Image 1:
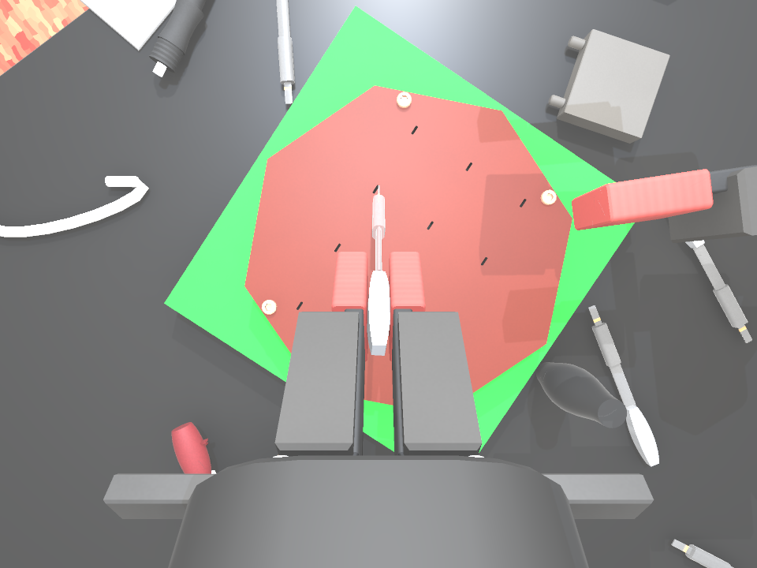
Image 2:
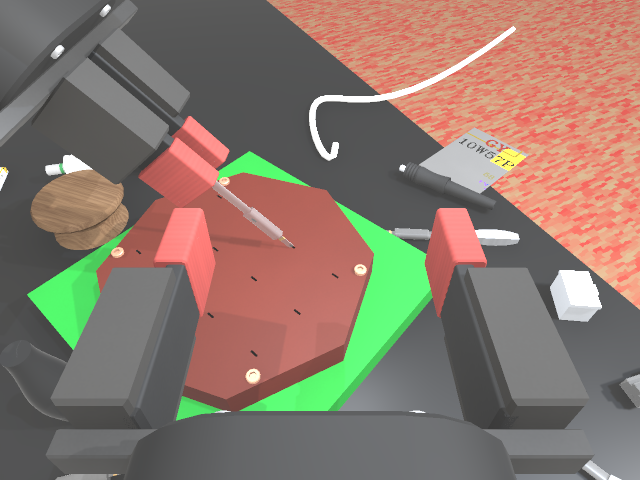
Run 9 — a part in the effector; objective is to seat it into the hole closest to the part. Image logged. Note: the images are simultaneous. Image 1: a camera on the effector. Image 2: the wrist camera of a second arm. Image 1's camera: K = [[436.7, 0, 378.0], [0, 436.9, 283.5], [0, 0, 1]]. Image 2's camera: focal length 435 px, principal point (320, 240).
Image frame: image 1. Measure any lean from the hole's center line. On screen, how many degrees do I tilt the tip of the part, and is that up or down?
41°, down
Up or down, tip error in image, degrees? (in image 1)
Up 41°
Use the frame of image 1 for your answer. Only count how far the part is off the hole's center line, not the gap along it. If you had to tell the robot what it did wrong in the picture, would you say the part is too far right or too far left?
I'd say it's too far right.
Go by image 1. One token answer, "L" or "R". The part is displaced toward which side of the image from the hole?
R
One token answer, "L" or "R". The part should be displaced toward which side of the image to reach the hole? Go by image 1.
L
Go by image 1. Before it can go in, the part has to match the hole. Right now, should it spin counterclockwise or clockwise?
clockwise
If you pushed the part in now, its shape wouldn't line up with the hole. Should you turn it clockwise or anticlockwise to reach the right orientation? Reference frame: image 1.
Turn it clockwise.
